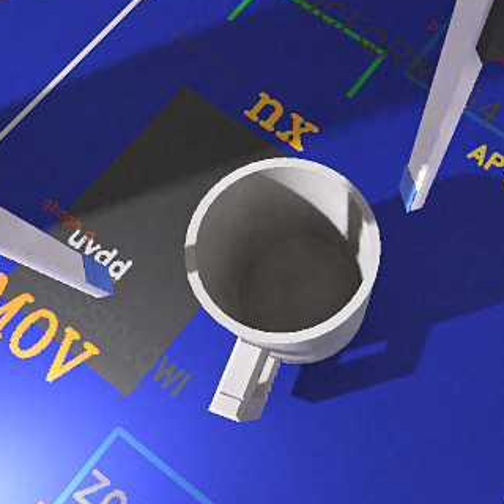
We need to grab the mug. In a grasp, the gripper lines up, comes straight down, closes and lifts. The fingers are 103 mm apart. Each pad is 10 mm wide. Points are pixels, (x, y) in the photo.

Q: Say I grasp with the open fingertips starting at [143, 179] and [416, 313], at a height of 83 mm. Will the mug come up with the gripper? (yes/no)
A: no
